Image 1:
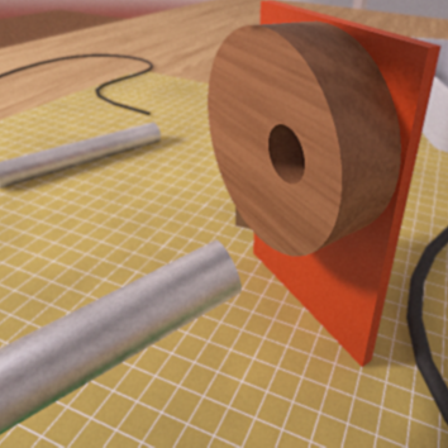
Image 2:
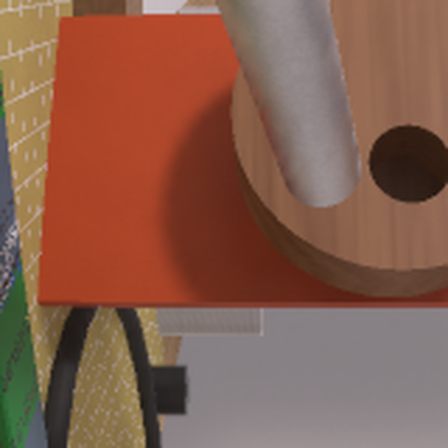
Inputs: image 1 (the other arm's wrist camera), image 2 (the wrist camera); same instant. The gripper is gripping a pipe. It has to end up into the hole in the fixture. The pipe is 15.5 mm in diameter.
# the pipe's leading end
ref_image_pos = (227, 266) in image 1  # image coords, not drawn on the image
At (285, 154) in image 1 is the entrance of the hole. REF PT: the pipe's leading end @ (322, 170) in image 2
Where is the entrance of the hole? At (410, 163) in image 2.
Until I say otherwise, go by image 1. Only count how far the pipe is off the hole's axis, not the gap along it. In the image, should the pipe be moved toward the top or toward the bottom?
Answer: Top
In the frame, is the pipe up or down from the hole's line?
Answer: It's down from the line in the frame.
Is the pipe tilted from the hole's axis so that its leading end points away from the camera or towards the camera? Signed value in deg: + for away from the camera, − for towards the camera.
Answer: -7
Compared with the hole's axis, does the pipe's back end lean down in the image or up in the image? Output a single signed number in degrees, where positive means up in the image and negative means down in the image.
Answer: -5
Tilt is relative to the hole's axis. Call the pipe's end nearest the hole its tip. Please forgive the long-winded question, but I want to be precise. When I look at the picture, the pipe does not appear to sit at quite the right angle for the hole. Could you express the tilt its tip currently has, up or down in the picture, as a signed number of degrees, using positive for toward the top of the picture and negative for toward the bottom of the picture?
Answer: +5°
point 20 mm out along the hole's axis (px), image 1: (227, 171)
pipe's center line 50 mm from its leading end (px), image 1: (14, 382)
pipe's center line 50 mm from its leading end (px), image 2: (285, 44)
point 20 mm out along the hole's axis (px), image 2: (421, 128)
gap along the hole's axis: 27 mm
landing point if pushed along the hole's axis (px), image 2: (317, 215)
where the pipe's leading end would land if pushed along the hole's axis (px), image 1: (305, 231)
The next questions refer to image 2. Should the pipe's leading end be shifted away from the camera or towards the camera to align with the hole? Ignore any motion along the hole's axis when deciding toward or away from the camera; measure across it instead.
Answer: away
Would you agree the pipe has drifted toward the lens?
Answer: Yes
